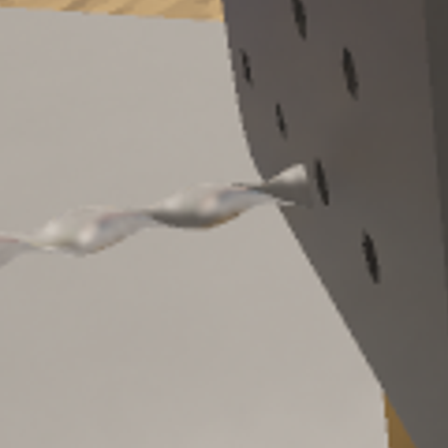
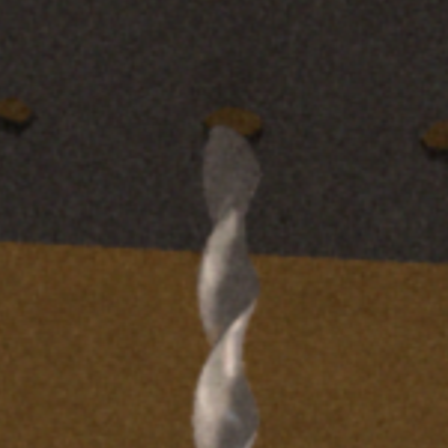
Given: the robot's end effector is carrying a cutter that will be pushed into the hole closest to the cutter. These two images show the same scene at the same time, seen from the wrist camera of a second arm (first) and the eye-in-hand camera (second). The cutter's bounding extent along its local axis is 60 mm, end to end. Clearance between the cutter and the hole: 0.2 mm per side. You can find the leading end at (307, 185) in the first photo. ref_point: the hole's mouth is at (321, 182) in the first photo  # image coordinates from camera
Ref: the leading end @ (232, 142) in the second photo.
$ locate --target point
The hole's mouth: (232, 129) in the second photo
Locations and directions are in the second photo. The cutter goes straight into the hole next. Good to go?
Yes. It's lined up and straight, so slide it straight in.
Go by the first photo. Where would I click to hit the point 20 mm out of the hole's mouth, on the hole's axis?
(122, 223)
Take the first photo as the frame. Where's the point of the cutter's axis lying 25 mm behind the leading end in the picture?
(54, 237)
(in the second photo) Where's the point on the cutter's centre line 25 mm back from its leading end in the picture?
(226, 403)
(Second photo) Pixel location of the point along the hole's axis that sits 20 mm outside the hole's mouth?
(228, 328)
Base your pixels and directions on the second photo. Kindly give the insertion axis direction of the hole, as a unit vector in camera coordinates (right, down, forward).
[-0.02, -0.80, 0.60]
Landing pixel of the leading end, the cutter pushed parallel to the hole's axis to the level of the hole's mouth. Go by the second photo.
(232, 129)
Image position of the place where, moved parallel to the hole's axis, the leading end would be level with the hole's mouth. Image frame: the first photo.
(321, 182)
